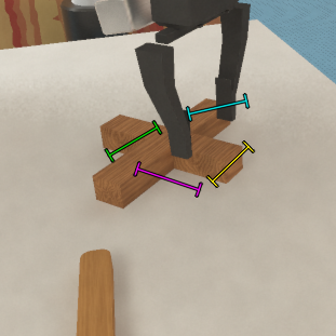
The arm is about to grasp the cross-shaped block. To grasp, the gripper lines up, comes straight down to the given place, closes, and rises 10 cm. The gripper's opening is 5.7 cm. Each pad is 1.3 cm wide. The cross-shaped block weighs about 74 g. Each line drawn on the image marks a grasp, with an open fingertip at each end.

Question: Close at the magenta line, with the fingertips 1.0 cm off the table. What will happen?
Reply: A finger hits the cross-shaped block on the way in.
